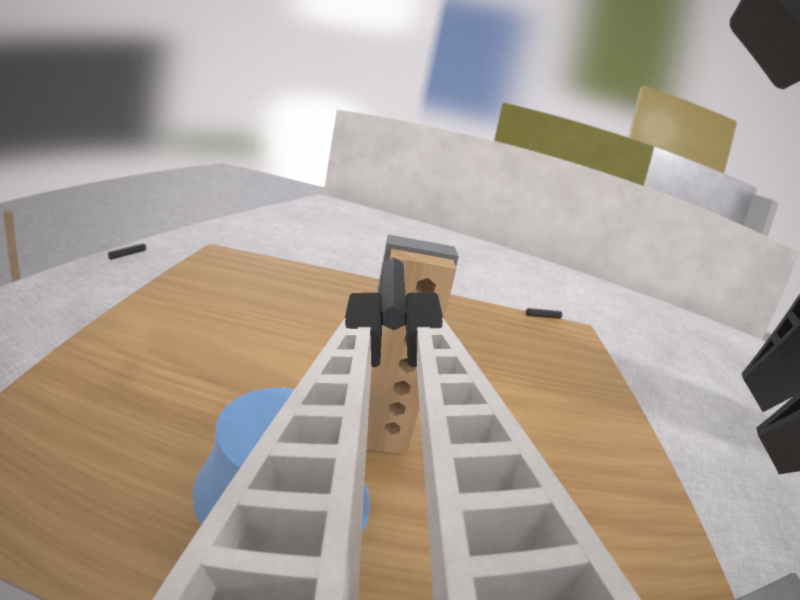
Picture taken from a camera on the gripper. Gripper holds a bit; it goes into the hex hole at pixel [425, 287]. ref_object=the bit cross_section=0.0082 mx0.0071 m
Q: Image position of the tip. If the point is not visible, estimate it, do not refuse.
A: [393, 267]

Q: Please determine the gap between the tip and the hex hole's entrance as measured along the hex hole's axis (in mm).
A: 11

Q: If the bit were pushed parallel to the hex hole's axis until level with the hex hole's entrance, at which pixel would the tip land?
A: [393, 257]

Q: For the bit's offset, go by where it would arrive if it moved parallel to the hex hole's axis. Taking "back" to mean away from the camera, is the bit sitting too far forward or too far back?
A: too far forward

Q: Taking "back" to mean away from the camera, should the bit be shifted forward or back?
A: back

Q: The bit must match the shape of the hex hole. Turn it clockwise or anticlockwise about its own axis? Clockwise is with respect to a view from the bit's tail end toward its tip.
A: Clockwise

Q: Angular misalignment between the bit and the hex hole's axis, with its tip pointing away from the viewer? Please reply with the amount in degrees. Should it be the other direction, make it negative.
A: 0

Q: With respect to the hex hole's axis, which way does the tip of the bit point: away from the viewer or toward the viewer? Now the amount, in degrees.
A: 0 degrees

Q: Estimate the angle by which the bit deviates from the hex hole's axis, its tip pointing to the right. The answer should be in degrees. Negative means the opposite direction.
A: 0
